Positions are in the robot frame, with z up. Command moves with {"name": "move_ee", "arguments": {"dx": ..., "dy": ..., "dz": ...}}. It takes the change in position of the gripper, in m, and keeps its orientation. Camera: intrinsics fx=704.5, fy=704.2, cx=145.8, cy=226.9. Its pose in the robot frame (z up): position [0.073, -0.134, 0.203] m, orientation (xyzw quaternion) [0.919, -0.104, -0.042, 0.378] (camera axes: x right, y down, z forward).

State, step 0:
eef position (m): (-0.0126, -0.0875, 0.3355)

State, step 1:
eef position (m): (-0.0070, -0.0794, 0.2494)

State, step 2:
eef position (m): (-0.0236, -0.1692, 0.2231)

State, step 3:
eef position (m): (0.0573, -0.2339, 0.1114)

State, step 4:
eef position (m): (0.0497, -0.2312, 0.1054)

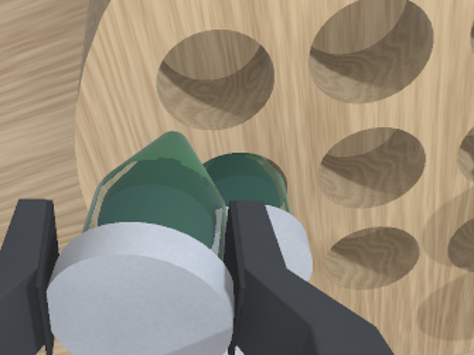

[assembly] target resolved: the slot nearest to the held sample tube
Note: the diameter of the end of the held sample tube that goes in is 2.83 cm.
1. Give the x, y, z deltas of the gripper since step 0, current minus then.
(0.0623, -0.1437, -0.2301)

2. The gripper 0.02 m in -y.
{"name": "move_ee", "arguments": {"dx": 0.0000, "dy": -0.0200, "dz": 0.0000}}
